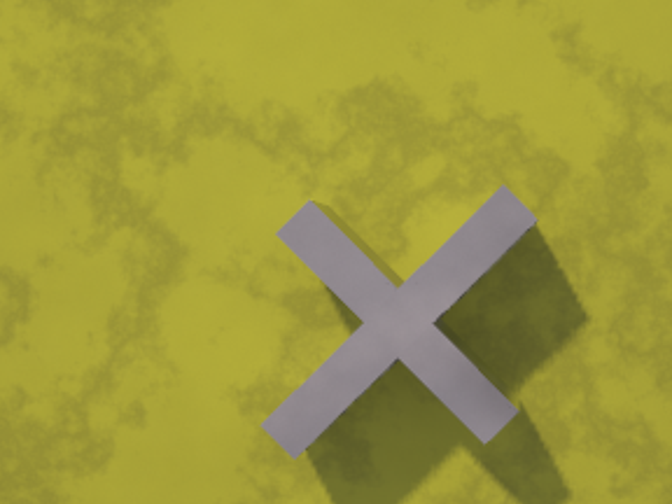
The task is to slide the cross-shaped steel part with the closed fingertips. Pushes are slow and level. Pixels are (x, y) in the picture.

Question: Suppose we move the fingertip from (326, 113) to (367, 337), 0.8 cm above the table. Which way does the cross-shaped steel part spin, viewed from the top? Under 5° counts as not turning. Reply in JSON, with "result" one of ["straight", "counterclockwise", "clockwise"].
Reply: {"result": "counterclockwise"}
